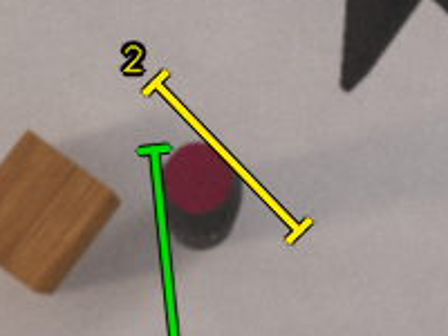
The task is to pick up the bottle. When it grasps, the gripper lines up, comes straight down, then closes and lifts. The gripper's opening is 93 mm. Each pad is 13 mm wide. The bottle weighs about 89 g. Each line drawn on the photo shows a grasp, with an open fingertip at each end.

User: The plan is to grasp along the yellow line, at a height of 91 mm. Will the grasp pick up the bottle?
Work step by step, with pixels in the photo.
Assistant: Open fingertips: [155, 82] and [298, 230]
Way in: clear.
The fingers overlap it by 18 mm from their tips.
They meet a corner or a slope.
That's too steep for friction to hold.
Answer: No
